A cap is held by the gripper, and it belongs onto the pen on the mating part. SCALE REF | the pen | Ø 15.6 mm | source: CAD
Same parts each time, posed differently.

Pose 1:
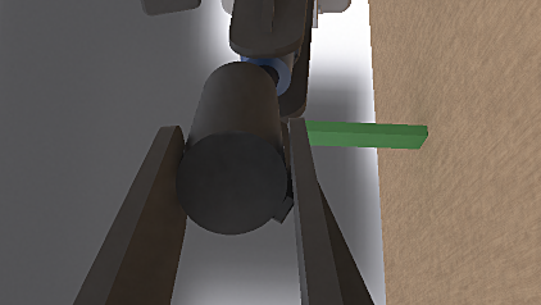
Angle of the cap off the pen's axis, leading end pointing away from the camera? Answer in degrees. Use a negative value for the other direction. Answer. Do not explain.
18
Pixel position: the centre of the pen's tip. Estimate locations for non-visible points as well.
(261, 99)
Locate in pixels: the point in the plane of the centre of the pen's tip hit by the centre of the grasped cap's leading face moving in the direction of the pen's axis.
(241, 90)

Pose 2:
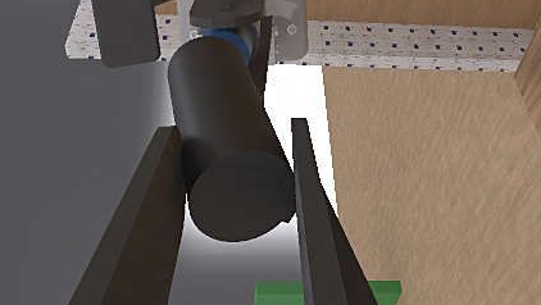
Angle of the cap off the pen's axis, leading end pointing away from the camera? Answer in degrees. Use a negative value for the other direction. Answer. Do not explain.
-6
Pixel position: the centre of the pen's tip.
(221, 67)
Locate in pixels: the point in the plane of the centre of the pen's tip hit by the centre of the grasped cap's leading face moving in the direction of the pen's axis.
(210, 58)

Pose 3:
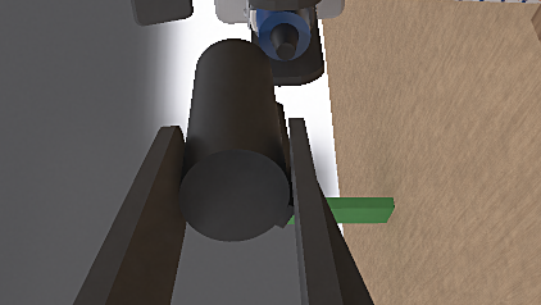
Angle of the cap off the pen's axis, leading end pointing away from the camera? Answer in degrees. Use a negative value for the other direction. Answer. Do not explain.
-1
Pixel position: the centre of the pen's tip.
(286, 51)
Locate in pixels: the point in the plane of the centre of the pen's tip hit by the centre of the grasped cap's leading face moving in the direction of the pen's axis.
(234, 65)

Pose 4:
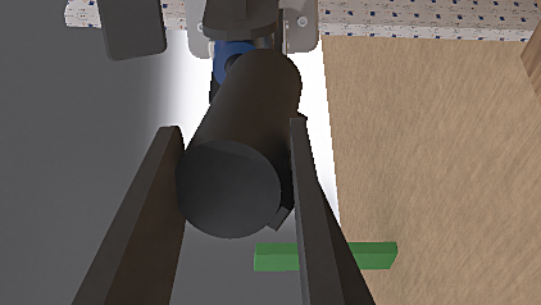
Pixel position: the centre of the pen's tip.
(237, 82)
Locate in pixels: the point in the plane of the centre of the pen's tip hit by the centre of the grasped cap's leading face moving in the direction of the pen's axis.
(265, 81)

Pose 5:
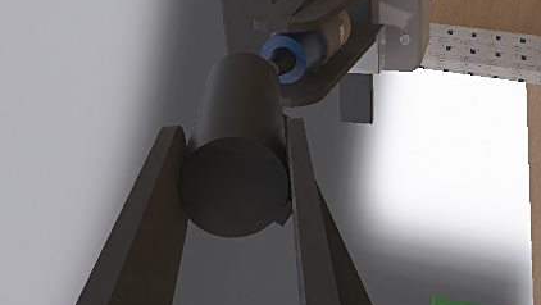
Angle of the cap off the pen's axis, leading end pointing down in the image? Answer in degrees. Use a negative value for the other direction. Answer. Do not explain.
-1
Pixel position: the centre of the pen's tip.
(270, 70)
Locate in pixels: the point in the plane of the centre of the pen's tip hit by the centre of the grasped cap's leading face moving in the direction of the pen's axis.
(263, 71)

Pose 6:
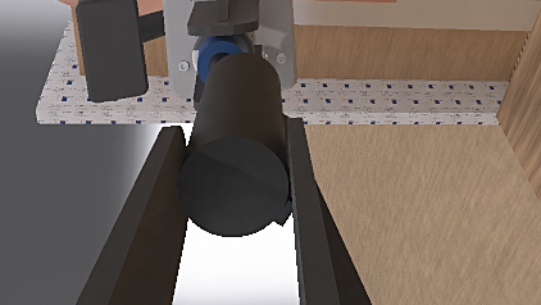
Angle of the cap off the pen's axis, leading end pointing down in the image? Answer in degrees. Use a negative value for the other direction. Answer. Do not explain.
-7
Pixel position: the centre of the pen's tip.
(221, 73)
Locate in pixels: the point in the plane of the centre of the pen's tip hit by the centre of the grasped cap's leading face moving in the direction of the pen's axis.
(242, 79)
